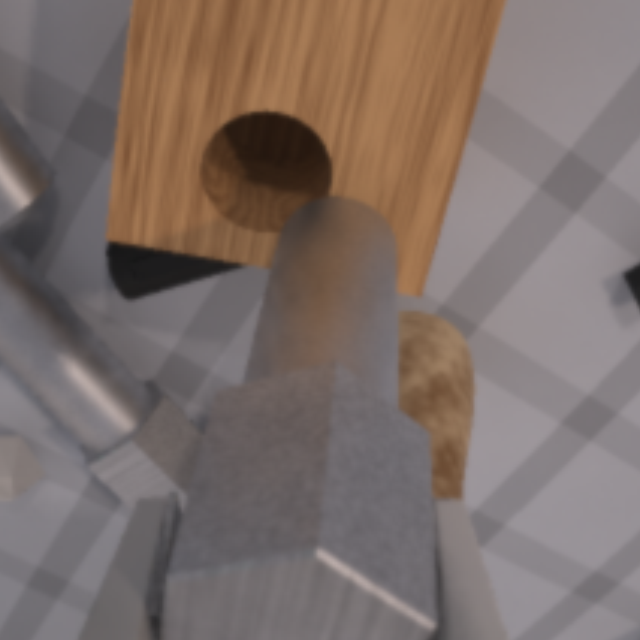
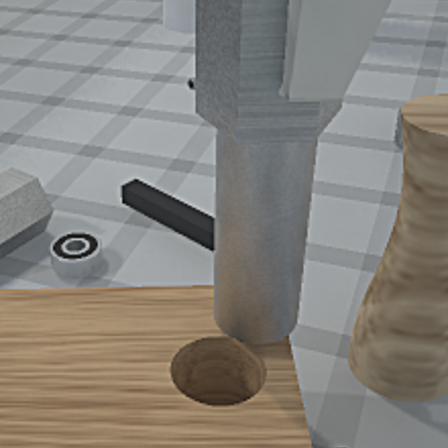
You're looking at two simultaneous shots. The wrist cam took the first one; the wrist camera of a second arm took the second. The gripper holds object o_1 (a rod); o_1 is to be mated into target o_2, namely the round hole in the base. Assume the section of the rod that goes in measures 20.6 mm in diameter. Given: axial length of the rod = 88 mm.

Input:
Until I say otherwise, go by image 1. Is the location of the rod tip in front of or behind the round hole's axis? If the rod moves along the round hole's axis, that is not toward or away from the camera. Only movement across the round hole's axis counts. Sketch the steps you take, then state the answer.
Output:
Image 1: tip at [337, 246], round hole at [266, 173]
Image 2: tip at [254, 319], round hole at [218, 369]
Let g be the gap along the axis, d the offset away from image 1's camera, and s the offset to the right in image 1
s ≈ 13.7 mm
In image 1 it looks 9.7 mm out along the axis: 0.38 g + 0.92 d - 0.11 s = 9.7
In image 2 it looks 12.6 mm out along the axis: 0.7 g + 0.11 d + 0.7 s = 12.6
Solving: g = 2.6 mm, d = 11.1 mm
Answer: behind
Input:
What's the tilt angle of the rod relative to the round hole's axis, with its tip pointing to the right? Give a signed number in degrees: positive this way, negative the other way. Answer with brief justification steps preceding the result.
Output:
Tip at [337, 246]
50 mm back along its center line: [316, 420]
If it were straight, that would be at [332, 421]
The difference has a component of 15.4 px to the left
At about 7.86 px/mm, that's 15.4 / 7.86 = 2.0 mm
Its rear end leans asin(2.0 / 50) = 2° that way, so its tip points to the right
Answer: 2
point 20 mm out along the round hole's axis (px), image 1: [255, 222]
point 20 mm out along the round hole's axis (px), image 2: [218, 304]
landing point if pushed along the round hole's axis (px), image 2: [254, 327]
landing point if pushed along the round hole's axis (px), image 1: [338, 240]
